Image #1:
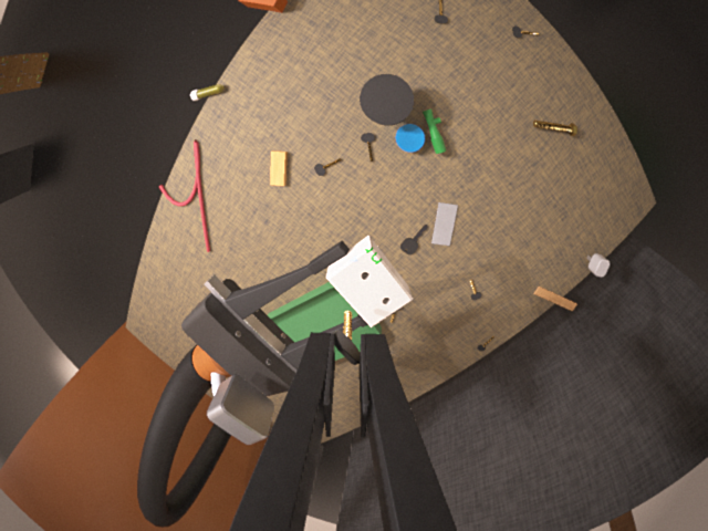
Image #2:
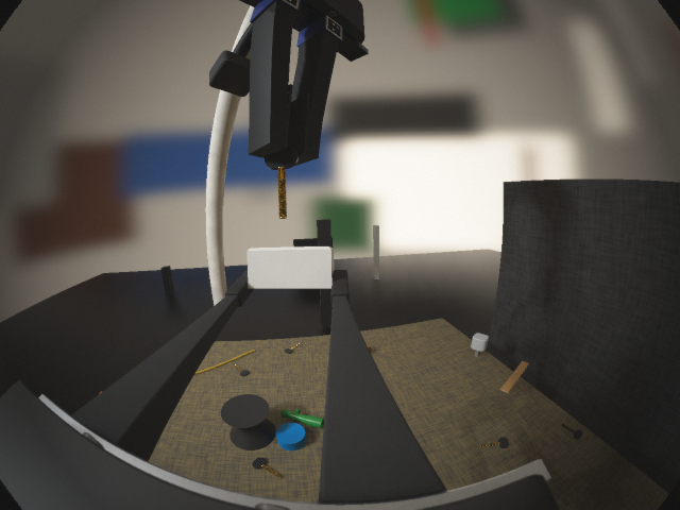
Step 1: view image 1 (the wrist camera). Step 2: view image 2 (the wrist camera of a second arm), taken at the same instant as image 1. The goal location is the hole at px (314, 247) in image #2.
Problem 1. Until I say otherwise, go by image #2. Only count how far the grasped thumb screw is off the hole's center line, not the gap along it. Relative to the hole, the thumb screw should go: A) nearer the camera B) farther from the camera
B
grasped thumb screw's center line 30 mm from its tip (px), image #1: x=347, y=346
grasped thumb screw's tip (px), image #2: x=283, y=218
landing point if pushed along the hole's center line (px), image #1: x=348, y=301
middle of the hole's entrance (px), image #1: x=386, y=301

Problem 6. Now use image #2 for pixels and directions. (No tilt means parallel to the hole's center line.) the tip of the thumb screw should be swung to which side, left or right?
left

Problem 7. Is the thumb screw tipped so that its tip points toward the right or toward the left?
Its tip points toward the right.
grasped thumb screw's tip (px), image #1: x=348, y=313

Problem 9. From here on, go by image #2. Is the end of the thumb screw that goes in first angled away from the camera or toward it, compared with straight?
toward
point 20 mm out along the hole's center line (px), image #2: x=314, y=209
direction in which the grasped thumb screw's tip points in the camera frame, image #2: [0.07, 1.00, -0.03]
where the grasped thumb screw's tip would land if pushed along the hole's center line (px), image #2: x=283, y=247
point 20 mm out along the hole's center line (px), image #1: x=390, y=320

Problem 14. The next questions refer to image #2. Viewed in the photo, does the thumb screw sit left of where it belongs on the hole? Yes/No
Yes
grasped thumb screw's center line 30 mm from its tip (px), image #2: x=281, y=159

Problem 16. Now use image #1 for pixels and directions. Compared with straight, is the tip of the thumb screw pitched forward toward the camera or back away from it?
The tip is pitched back away from the camera.

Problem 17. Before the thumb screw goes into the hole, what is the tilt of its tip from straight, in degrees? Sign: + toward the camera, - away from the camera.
-4°

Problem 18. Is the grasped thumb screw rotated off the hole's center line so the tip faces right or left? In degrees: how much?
0°
